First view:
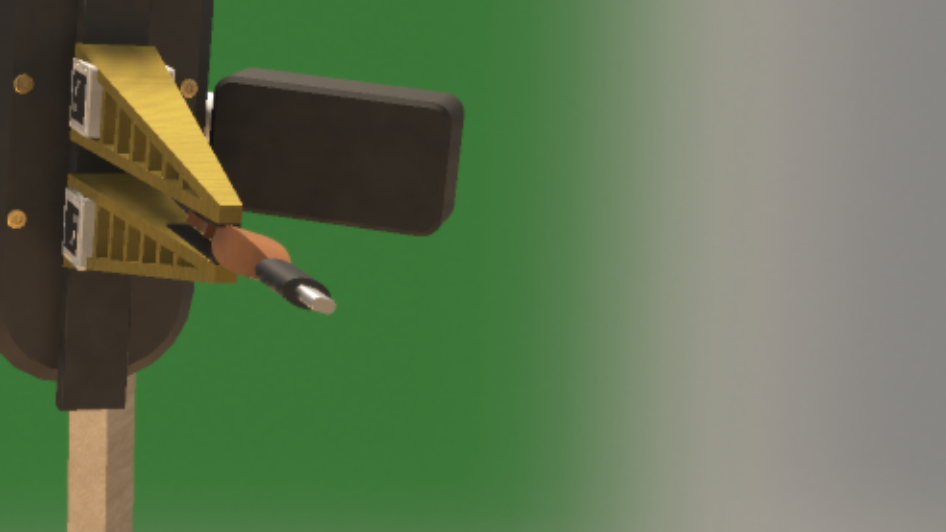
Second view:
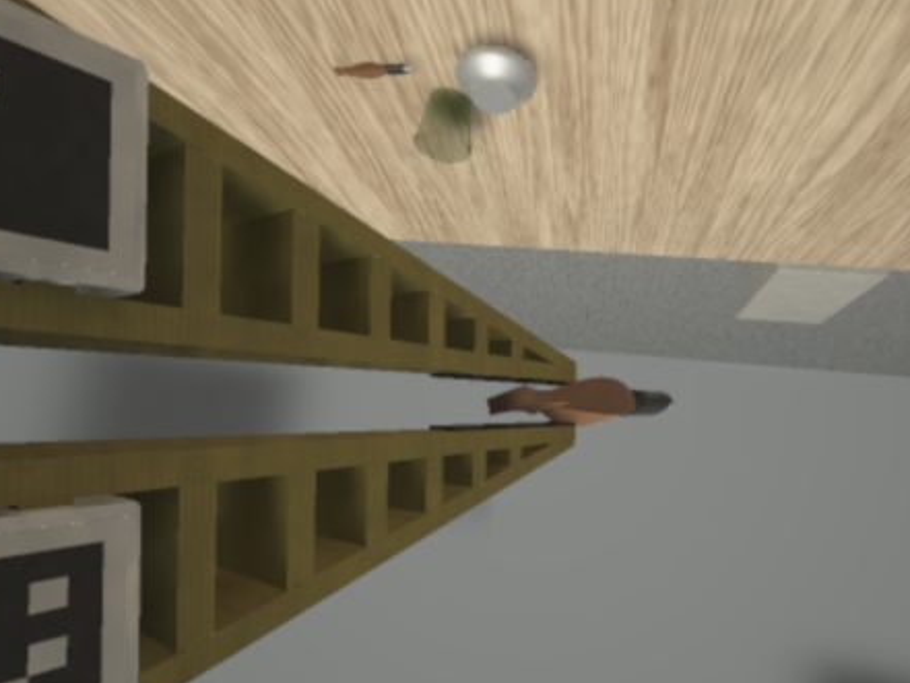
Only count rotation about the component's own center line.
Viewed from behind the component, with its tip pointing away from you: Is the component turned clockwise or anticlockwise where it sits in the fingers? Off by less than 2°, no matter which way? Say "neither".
anticlockwise
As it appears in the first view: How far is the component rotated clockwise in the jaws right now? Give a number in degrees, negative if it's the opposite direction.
17
